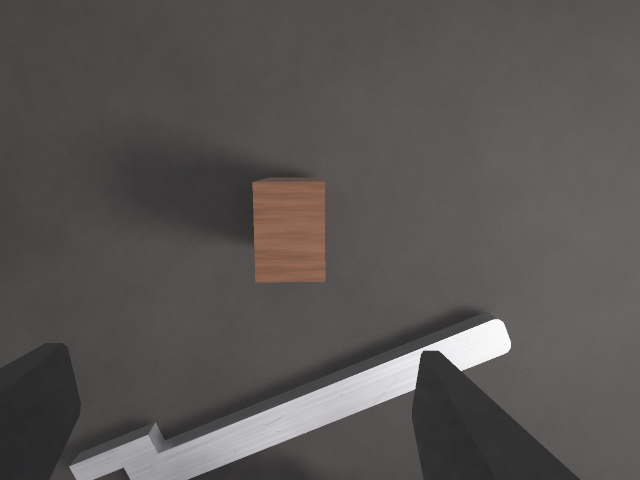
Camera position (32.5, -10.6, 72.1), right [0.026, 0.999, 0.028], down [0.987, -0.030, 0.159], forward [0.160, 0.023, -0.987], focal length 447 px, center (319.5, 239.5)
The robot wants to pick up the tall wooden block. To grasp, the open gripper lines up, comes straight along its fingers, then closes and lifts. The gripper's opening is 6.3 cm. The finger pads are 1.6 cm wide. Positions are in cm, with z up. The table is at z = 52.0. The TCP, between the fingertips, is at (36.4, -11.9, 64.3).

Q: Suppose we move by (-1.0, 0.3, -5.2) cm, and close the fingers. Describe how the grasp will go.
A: The fingers miss it, and close on air.

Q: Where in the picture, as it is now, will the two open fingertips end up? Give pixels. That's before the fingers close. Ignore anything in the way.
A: (169, 262) and (383, 267)

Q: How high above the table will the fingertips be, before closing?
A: 7.1 cm

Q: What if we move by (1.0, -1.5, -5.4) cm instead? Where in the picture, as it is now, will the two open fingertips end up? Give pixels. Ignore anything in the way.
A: (119, 327) and (326, 332)

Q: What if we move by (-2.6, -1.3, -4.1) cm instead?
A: (95, 213) and (333, 220)

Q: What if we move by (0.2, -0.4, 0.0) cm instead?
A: (54, 389) and (395, 394)

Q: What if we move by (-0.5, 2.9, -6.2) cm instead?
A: (264, 268) and (460, 273)

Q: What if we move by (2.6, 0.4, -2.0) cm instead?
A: (147, 439) and (411, 443)

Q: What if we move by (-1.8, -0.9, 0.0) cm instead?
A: (10, 283) and (366, 291)
